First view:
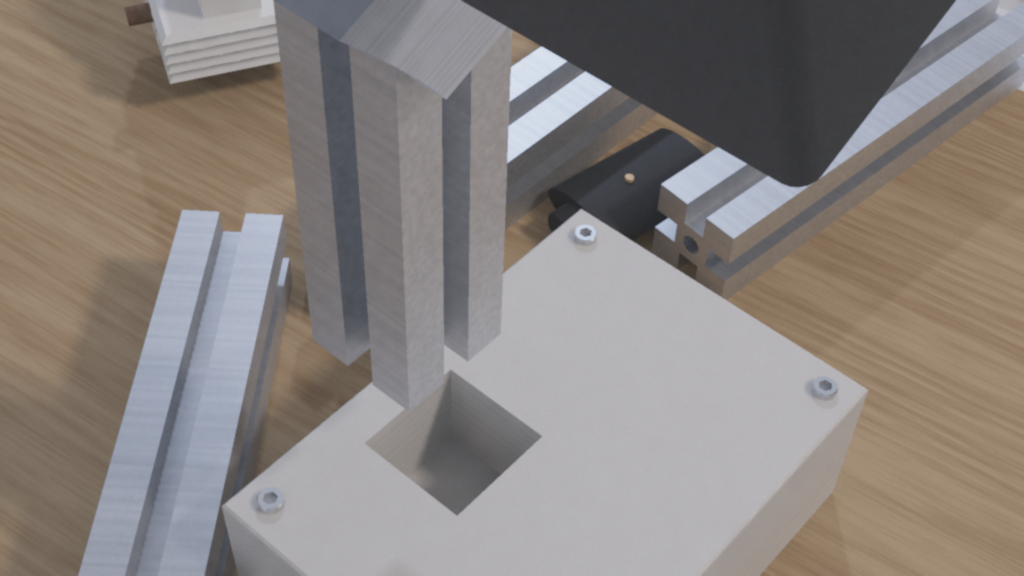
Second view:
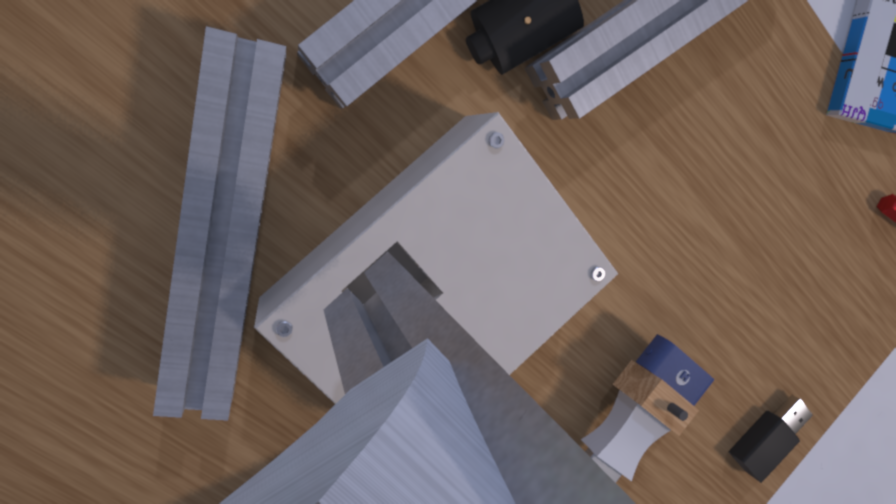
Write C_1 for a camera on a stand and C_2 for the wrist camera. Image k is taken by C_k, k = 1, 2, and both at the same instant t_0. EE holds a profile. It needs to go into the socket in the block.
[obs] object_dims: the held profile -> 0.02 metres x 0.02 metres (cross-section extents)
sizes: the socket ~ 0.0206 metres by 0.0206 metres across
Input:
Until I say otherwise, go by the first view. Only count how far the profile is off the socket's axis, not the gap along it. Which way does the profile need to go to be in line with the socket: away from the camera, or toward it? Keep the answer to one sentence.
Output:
It needs to go toward the camera.
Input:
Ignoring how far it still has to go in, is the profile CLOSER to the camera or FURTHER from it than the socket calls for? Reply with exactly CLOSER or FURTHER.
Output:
FURTHER
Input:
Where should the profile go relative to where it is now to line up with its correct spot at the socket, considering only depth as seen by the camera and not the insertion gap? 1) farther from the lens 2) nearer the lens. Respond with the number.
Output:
2
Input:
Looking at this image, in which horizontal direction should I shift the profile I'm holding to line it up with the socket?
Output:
To the right.
